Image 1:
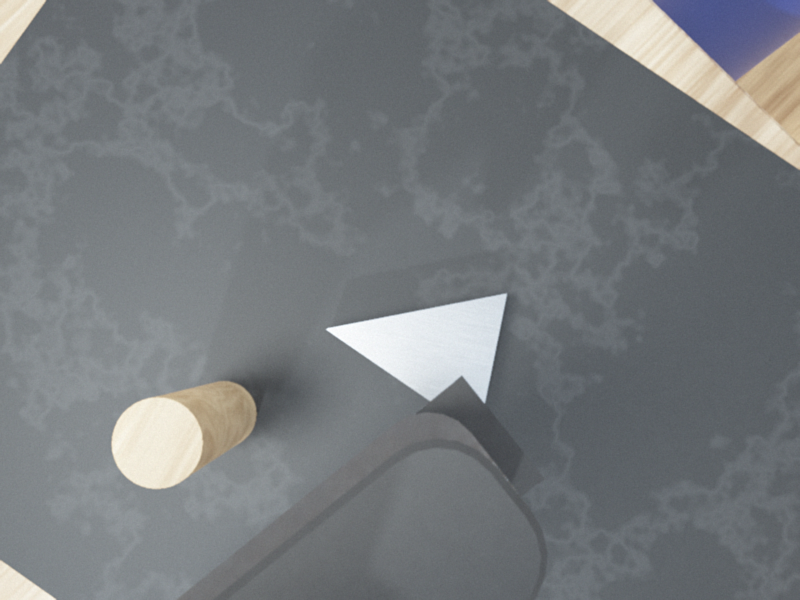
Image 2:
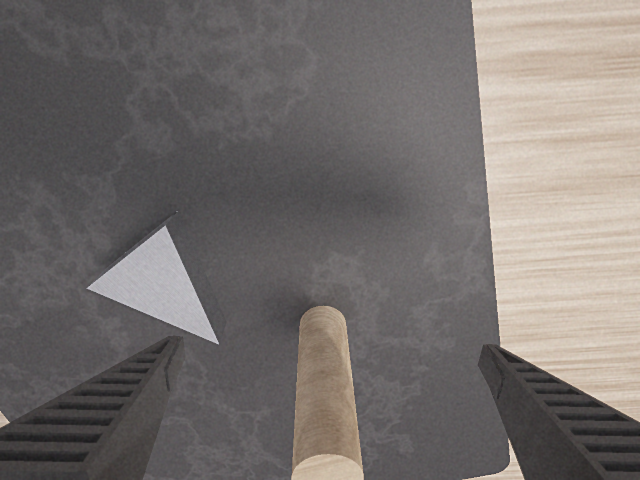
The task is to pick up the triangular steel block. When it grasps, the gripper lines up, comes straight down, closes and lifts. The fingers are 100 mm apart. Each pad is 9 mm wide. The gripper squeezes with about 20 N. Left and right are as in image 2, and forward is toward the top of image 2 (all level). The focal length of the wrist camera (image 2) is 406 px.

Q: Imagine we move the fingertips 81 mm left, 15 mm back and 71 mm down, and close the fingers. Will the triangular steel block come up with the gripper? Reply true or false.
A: true

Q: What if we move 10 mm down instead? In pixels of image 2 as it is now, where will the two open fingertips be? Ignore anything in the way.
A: (192, 328) and (469, 335)

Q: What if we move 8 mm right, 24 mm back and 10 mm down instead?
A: (220, 380) and (480, 386)

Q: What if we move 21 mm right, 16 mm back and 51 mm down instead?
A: (266, 301) and (478, 307)

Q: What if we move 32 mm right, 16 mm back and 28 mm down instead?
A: (287, 333) and (525, 339)

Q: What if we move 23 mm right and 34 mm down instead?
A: (263, 291) and (503, 298)

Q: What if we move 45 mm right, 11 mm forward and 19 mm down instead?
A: (318, 288) and (585, 296)

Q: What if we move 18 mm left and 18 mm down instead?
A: (150, 315) and (415, 323)
